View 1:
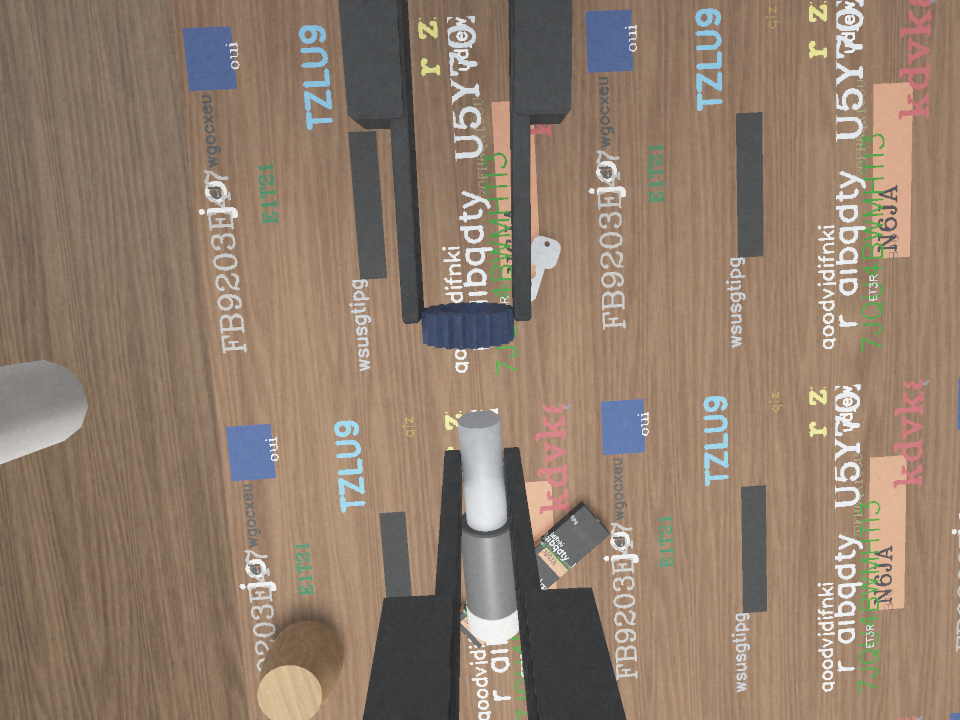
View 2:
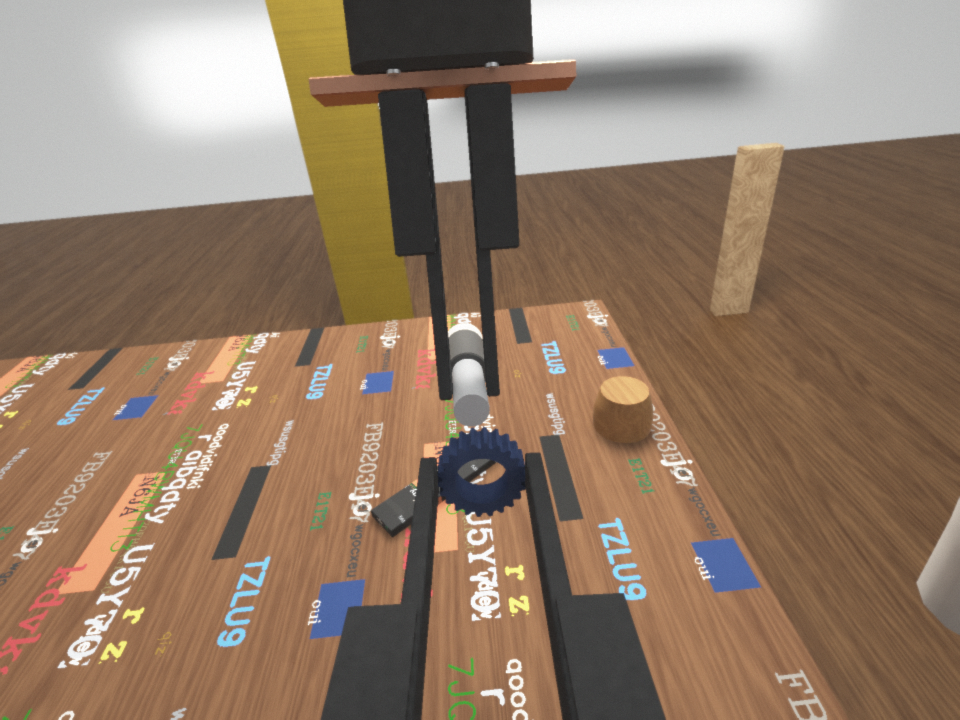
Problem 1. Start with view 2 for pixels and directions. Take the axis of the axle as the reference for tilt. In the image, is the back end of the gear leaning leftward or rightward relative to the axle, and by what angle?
Leftward, 3°
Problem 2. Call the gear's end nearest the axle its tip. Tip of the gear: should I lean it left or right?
Left.
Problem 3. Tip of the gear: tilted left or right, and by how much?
Right by 3°
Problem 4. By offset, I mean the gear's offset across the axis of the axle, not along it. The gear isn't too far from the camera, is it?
Yes, it is.
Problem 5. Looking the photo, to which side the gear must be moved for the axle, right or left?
Left
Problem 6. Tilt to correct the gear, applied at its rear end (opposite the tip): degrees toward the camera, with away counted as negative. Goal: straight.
3°
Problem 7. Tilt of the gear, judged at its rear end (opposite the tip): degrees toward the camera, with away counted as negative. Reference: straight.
-3°
